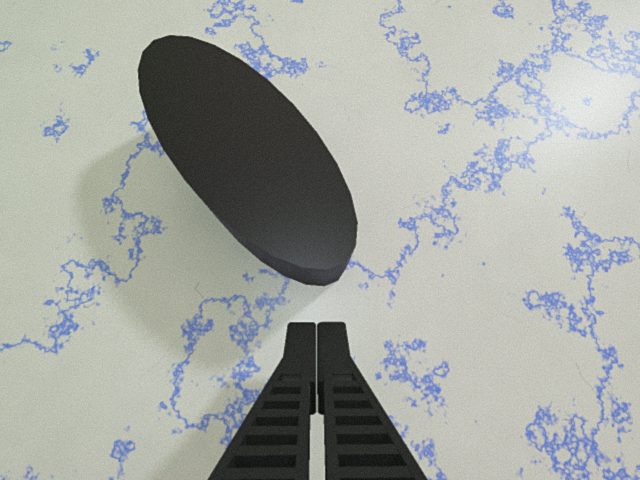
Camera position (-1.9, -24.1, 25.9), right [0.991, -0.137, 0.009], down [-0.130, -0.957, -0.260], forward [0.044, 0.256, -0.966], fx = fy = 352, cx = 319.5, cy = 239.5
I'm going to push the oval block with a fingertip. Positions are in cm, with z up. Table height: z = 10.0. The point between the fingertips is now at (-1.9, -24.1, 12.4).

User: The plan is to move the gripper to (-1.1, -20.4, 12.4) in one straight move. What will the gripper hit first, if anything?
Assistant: The oval block

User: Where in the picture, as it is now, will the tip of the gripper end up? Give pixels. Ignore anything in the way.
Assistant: (324, 237)

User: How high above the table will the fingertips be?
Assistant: 2.4 cm
